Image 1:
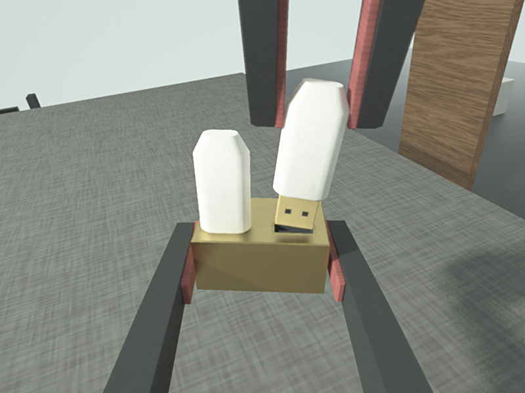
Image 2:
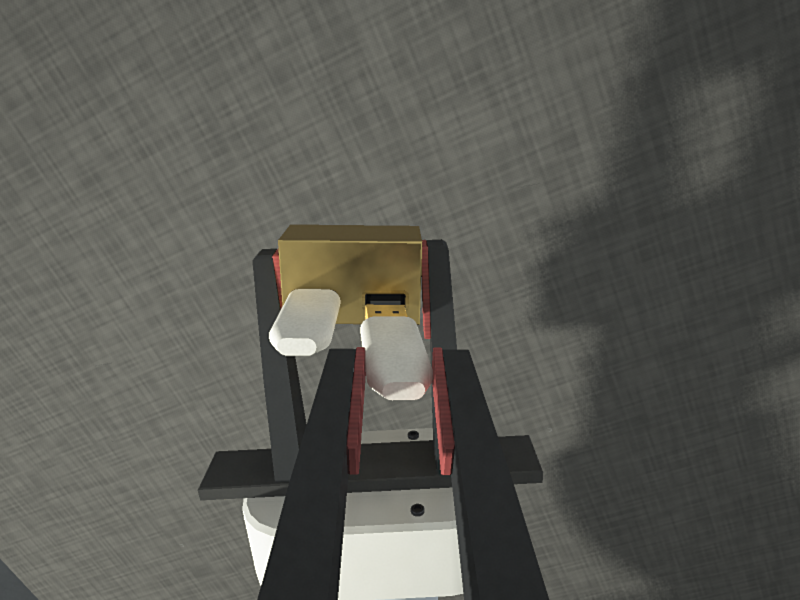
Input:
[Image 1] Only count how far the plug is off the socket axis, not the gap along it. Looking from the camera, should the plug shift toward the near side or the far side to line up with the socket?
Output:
Far side
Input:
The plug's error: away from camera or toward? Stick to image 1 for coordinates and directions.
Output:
Toward the camera.
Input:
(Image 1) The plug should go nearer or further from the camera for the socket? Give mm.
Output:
Further, 2 mm.
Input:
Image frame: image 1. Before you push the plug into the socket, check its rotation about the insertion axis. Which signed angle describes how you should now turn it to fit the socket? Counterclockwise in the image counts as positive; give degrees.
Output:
+3°
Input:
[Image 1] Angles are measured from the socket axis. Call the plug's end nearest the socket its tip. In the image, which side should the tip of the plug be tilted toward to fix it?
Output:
Right
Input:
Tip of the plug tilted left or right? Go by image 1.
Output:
Left
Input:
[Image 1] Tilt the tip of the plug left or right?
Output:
Right
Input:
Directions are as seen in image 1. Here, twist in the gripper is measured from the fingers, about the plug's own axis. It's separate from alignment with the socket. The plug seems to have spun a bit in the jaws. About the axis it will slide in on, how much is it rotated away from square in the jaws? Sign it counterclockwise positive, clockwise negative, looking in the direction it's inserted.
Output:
-3°
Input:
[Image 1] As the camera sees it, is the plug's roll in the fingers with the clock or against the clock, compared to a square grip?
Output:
with the clock
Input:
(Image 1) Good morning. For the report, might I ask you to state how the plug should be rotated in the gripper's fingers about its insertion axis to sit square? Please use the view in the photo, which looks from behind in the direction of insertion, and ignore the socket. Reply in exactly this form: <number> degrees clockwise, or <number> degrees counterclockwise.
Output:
3 degrees counterclockwise
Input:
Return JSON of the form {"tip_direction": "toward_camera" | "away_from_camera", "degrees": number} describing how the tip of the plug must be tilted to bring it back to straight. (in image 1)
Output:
{"tip_direction": "toward_camera", "degrees": 2}
